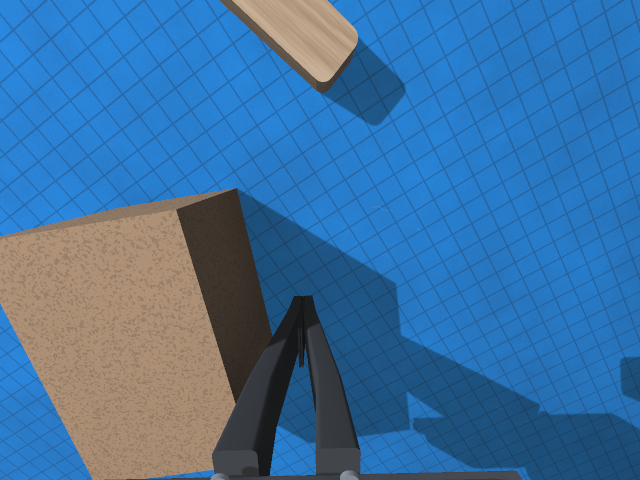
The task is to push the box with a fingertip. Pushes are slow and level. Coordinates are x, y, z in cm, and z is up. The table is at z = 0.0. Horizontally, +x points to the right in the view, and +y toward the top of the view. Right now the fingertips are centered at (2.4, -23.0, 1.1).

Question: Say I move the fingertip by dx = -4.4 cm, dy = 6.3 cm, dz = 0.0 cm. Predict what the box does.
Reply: It slides, and turns counterclockwise by about 15° (seen from above).

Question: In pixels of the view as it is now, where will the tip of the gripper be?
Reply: (224, 211)

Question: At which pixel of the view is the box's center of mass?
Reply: (175, 317)

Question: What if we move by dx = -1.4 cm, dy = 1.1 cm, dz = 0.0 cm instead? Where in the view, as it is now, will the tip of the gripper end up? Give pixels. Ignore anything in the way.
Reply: (280, 295)
